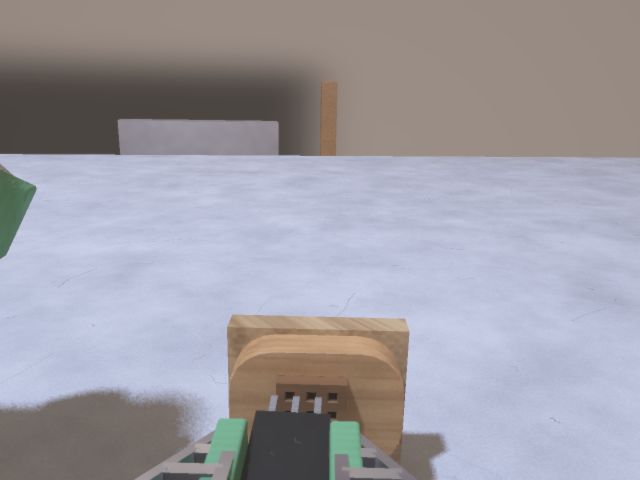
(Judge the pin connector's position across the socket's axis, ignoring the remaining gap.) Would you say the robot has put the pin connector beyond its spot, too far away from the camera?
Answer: No

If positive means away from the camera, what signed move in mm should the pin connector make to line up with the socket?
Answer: +1 mm

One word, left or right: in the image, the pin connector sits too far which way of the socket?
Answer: left

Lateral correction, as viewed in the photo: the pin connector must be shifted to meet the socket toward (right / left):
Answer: Right

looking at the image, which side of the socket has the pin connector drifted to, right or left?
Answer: left

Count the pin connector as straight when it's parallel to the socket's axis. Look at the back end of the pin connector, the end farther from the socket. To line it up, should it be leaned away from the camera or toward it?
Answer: Toward it

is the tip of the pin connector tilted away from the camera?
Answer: no

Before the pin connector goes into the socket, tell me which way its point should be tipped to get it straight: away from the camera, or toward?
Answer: Away
